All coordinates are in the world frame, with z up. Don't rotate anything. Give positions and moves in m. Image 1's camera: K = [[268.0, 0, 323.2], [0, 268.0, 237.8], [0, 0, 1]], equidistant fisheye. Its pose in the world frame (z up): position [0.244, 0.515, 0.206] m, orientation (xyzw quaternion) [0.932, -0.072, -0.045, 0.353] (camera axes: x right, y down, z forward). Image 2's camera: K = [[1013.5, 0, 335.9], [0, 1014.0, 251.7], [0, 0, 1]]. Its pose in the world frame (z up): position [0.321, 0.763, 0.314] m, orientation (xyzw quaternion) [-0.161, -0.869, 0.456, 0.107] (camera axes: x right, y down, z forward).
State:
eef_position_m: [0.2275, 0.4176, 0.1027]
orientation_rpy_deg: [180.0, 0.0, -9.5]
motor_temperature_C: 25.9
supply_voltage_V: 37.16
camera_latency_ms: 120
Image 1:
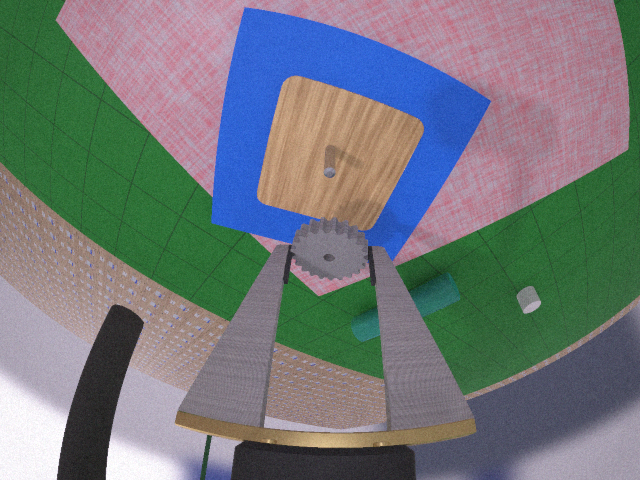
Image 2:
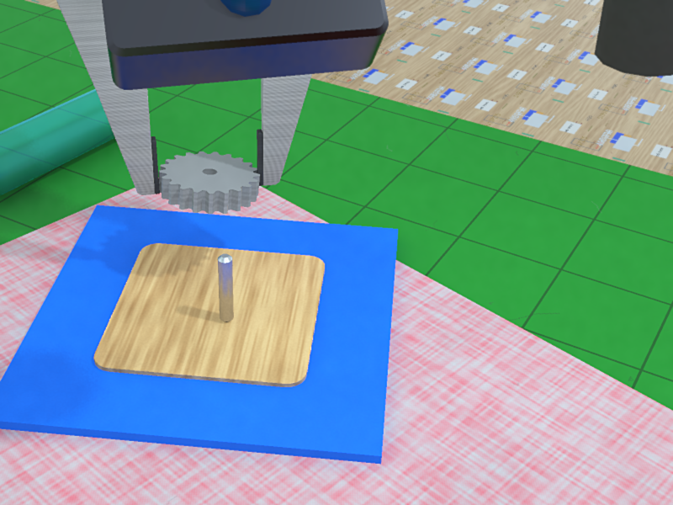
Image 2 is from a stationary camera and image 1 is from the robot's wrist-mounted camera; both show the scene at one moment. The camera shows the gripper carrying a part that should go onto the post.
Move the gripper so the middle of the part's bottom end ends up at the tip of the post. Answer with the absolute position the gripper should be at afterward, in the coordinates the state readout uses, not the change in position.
[0.2330, 0.4572, 0.0980]
